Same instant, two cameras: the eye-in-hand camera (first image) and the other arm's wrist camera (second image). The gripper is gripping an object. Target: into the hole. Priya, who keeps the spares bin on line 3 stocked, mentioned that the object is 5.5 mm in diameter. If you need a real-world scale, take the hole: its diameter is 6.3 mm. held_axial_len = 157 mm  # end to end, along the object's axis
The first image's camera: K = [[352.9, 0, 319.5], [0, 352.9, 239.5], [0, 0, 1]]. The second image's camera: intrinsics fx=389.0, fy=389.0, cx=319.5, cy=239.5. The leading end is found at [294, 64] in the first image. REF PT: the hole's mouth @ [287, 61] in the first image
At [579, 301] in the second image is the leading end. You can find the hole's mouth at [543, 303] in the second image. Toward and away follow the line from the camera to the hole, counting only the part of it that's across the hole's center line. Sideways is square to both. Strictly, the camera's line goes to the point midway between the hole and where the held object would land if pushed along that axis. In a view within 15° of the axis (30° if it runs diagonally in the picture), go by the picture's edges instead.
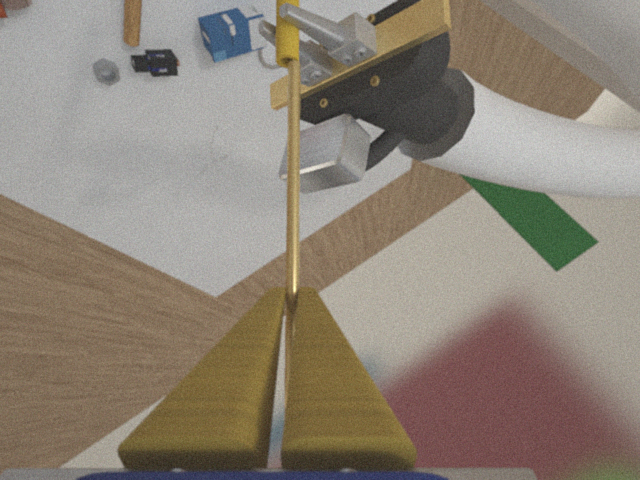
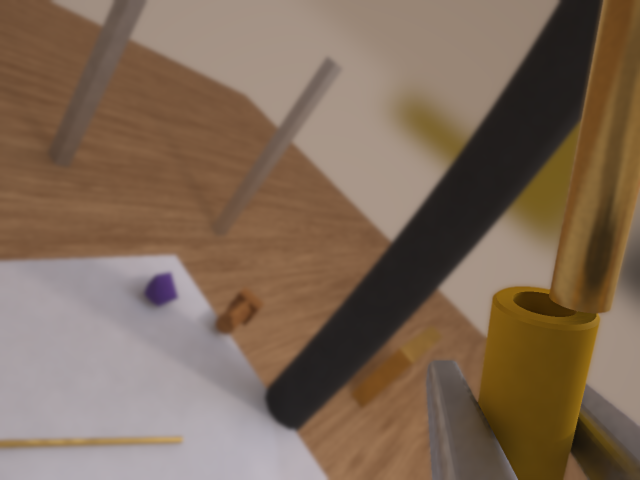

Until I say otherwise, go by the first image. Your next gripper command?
Move the object 3 mm to the left. Then guide it straight in.
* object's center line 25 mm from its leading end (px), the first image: [293, 118]
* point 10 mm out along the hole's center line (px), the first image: [287, 83]
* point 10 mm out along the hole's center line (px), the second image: [559, 215]
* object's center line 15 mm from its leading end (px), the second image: [609, 155]
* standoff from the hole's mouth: 1 mm
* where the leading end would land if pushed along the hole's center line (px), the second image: [576, 311]
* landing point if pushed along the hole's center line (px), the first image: [294, 61]
